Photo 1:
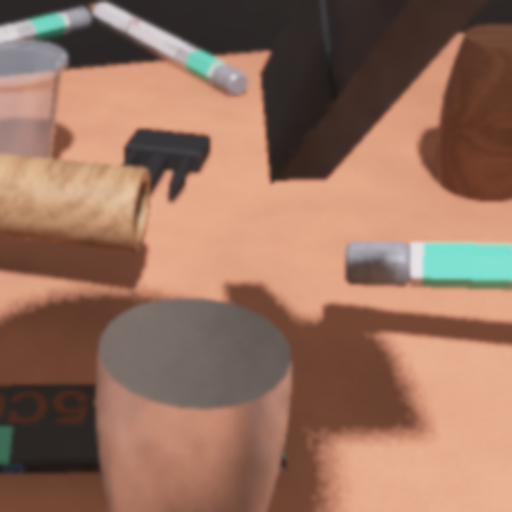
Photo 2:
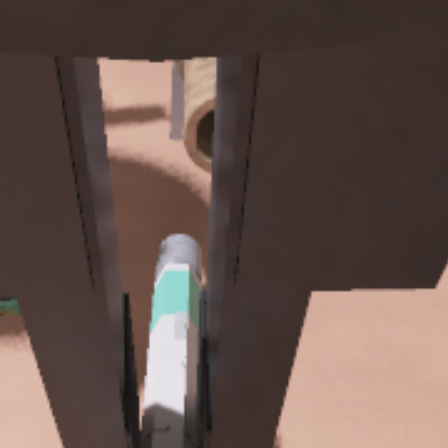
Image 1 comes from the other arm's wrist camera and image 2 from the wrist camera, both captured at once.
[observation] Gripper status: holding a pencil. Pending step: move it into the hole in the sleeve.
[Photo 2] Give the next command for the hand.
Swing the pencil's tail end 7° away from the camera, pivoting on its leading end. Shift the pencil 10.5 mm right. Then slide it straight in.
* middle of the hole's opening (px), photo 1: (142, 210)
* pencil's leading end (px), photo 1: (345, 263)
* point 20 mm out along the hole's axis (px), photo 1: (227, 220)
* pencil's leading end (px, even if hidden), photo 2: (179, 253)
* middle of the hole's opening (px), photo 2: (224, 136)
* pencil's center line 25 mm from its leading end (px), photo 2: (176, 313)
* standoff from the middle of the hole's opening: 46.6 mm
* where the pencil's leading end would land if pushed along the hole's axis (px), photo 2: (181, 141)
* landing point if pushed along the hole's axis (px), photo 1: (131, 237)

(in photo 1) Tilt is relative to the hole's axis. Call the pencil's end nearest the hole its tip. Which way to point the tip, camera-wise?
Toward the camera.

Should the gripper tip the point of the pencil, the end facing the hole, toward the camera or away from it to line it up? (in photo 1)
Toward the camera
